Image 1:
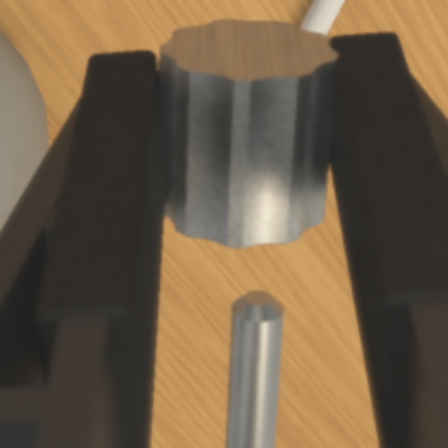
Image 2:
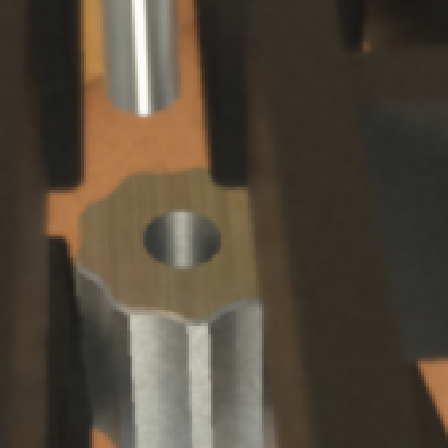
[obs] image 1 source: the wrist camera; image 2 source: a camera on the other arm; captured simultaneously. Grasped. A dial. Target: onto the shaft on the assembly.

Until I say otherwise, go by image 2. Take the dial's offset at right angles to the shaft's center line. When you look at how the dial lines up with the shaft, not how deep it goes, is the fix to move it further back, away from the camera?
Yes

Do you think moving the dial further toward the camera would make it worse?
Yes

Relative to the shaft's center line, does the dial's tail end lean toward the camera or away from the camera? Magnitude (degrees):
0.0 degrees

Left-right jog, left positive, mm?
2 mm

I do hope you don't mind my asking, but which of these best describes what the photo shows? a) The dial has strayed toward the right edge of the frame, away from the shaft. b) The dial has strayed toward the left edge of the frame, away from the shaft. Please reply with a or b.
a

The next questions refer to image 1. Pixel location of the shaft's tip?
(258, 297)

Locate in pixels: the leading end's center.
(240, 209)

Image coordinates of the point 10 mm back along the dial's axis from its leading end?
(245, 108)

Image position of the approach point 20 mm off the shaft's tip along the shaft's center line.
(269, 106)

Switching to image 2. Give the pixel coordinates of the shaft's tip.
(143, 101)

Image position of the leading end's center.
(182, 239)

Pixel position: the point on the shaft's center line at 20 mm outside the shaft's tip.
(153, 314)

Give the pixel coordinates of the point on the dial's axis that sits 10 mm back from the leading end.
(185, 341)

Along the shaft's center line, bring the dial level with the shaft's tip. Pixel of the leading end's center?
(177, 121)

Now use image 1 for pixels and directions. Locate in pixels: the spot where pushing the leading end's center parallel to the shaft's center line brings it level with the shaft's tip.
(235, 308)
